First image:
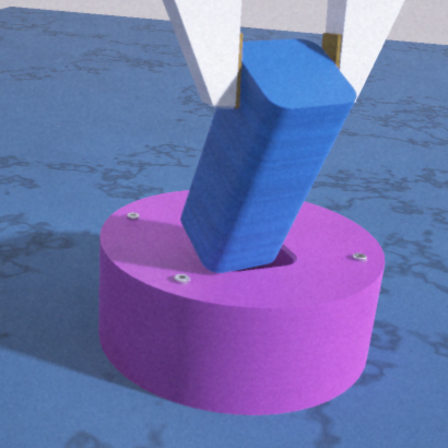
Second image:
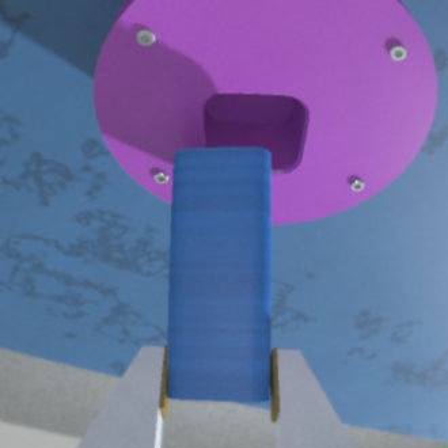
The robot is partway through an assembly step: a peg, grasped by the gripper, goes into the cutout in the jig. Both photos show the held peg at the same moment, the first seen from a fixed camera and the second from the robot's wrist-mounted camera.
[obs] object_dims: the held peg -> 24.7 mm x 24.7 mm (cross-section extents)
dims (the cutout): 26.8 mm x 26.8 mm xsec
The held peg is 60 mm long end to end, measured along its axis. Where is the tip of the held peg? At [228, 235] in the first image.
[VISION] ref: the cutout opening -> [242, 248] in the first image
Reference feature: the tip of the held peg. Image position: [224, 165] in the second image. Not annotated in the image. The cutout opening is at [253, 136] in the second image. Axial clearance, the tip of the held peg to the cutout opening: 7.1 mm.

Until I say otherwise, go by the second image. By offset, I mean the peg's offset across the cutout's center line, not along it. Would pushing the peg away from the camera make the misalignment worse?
Yes
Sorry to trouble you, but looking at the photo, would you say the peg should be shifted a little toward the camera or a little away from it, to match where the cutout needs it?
toward
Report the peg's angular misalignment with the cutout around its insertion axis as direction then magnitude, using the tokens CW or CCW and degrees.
CCW 6
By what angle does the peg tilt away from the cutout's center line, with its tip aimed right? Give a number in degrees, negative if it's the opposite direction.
1
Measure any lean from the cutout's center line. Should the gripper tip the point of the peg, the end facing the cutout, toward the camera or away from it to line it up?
Away from it
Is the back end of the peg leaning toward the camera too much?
No
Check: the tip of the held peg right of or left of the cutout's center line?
Left
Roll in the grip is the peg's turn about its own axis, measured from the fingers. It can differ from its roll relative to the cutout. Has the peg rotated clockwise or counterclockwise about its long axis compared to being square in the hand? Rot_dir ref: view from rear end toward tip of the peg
Counterclockwise
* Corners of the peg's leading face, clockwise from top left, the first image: [175, 211], [246, 200], [282, 260], [208, 276]
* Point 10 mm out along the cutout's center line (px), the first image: [245, 218]
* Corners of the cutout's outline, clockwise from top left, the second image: [202, 94], [309, 99], [296, 173], [204, 170]
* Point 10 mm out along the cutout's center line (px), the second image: [254, 160]
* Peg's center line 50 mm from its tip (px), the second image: [221, 354]
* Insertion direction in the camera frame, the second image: [0.03, -0.88, 0.47]
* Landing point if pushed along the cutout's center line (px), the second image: [224, 148]
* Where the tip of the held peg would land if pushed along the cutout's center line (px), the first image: [226, 257]
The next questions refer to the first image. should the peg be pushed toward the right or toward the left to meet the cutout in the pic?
toward the right
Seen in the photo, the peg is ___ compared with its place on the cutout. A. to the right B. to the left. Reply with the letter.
B
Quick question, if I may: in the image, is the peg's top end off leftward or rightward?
It is off 12° rightward.
